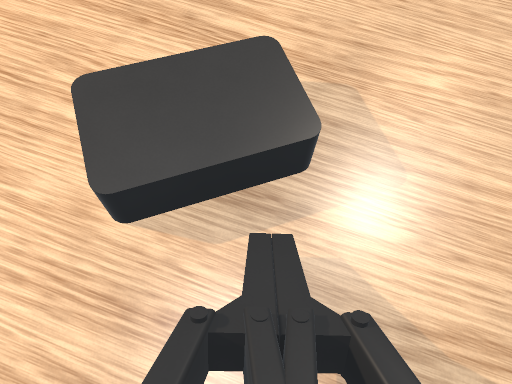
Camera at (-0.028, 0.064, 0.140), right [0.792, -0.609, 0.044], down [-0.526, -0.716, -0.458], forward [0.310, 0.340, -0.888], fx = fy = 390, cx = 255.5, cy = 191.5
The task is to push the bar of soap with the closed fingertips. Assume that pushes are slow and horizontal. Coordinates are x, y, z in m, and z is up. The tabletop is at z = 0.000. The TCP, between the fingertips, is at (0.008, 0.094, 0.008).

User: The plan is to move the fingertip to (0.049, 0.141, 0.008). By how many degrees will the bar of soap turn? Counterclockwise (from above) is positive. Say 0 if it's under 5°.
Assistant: 34
